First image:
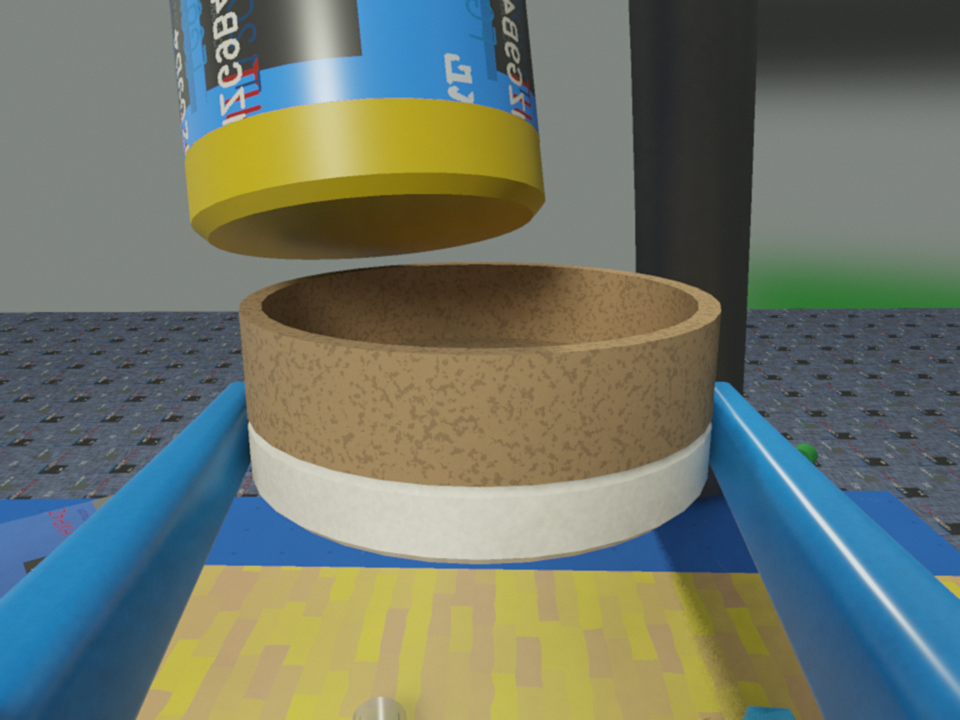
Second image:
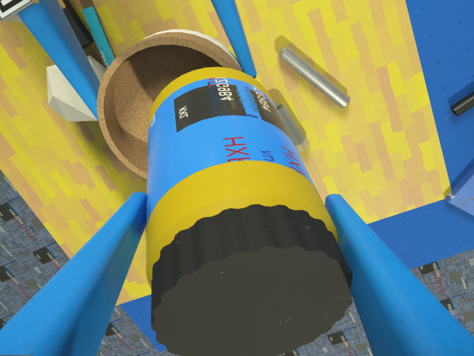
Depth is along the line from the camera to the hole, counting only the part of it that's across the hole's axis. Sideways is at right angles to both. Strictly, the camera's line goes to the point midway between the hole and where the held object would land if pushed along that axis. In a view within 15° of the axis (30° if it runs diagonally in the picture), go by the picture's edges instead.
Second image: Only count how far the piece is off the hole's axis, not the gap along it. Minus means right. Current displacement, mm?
-15.2 mm
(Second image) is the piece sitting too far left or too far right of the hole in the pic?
too far right
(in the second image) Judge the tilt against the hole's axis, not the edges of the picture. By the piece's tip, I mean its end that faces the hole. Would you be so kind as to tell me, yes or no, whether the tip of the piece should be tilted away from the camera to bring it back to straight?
Yes
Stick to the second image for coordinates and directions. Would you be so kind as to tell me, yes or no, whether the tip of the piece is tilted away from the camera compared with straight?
No
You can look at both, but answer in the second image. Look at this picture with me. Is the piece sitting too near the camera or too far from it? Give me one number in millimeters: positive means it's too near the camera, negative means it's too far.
+7.2 mm
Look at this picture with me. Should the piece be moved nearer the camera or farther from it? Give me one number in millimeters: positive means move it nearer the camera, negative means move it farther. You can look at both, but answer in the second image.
-7.2 mm
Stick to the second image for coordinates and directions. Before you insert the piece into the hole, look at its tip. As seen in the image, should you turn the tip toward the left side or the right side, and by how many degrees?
The right side, 16.0 degrees
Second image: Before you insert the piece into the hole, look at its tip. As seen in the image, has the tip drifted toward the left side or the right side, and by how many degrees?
The left side, 16.0 degrees
